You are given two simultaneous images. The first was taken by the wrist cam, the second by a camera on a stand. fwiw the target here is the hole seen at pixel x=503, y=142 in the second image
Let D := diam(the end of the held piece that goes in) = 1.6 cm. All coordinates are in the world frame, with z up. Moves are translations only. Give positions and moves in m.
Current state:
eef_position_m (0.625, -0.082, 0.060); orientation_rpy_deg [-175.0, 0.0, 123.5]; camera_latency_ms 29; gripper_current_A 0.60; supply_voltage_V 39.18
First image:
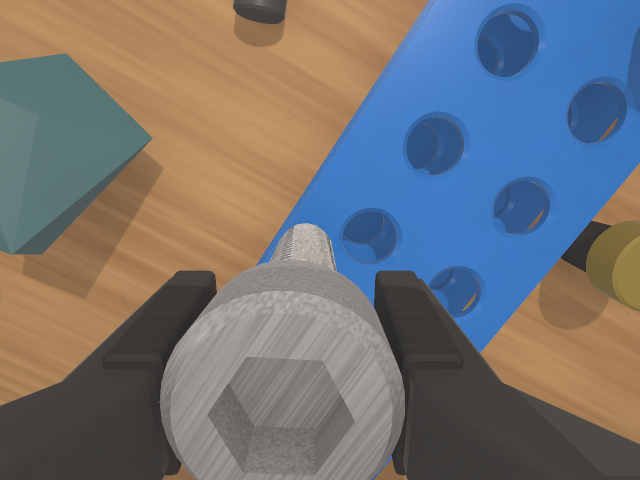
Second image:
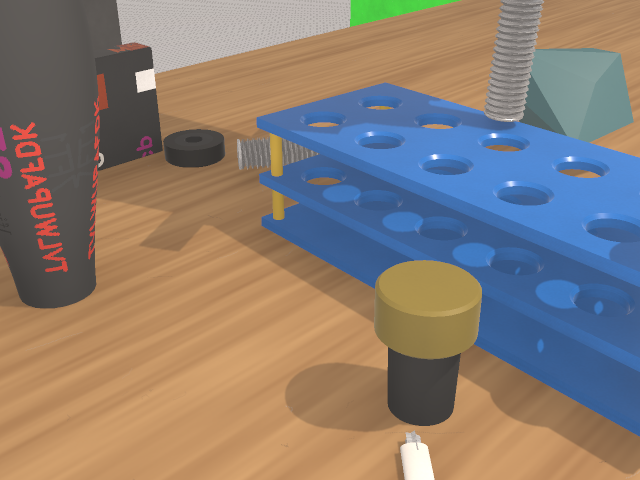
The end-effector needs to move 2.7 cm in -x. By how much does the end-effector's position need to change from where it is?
(-0.027, 0.000, 0.000)

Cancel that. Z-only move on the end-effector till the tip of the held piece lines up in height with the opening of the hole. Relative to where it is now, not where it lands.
(0.000, 0.000, -0.004)
